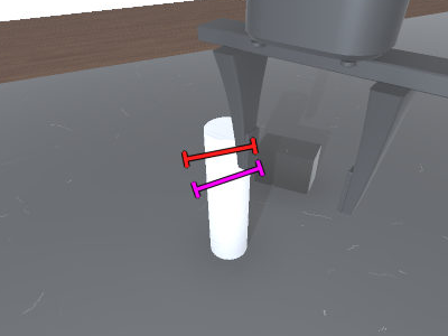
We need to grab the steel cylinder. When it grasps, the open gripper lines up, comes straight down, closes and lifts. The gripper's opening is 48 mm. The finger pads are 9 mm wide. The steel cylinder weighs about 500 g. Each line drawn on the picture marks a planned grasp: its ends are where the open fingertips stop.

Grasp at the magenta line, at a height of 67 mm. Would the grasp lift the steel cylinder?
Yes.
